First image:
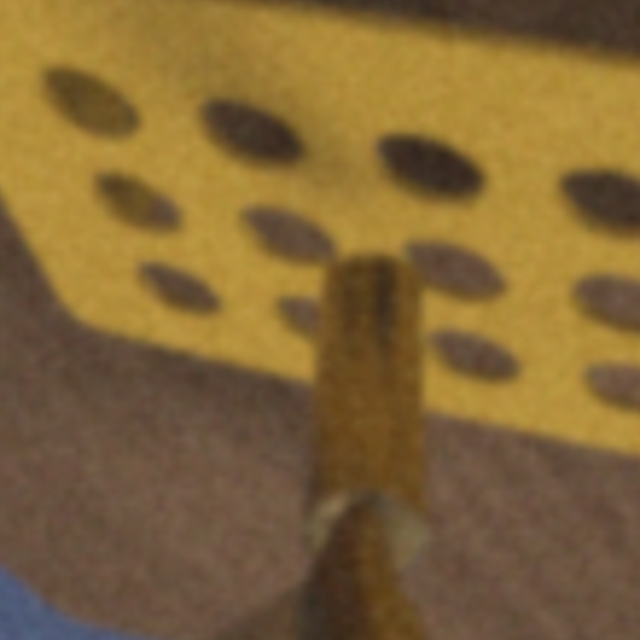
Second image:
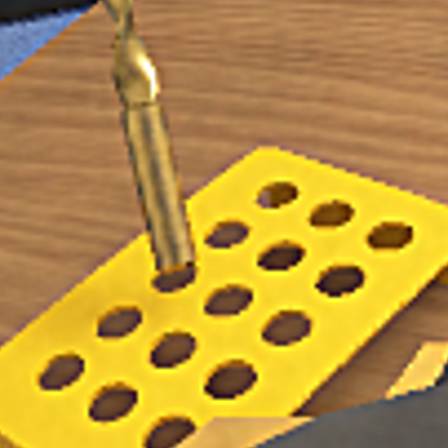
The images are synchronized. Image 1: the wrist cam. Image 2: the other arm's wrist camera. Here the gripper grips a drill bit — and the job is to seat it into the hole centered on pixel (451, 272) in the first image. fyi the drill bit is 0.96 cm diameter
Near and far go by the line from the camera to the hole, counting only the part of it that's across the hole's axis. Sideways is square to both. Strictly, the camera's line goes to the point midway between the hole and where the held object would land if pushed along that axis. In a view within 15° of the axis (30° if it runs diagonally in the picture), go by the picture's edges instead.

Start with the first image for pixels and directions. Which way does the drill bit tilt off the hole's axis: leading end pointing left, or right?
left
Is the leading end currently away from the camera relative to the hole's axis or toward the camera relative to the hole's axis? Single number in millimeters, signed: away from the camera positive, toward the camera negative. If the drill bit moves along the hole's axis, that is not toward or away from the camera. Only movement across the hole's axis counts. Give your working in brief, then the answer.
The first image: leading end at [370, 289], hole at [451, 272]
The second image: leading end at [178, 268], hole at [227, 300]
Let g be the gap along the axis, d the offset away from the first image's camera, and s the offset to the right in the first image
s ≈ -6.7 mm
In the first image it looks 4.1 mm out along the axis: 0.88 g + 0.47 d + 0.01 s = 4.1
In the second image it looks 9.7 mm out along the axis: 0.79 g - 0.59 d + 0.18 s = 9.7
Solving: g = 8.5 mm, d = -7.1 mm
Answer: -7.1
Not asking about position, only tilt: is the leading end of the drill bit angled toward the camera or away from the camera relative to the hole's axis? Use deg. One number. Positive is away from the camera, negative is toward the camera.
32
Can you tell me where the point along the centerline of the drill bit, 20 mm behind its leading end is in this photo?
[368, 417]
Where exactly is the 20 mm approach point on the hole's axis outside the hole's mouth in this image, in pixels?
[387, 446]
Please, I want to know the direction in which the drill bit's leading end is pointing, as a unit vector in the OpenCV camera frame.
[0.00, -0.33, 0.94]
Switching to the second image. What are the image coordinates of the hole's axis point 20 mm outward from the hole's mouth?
[207, 227]
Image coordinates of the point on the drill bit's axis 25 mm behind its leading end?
[152, 157]
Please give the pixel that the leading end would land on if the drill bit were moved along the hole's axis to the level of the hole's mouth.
[187, 298]
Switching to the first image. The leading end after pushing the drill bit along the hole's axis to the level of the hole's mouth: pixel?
[399, 216]
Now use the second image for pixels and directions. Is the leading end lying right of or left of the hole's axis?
left
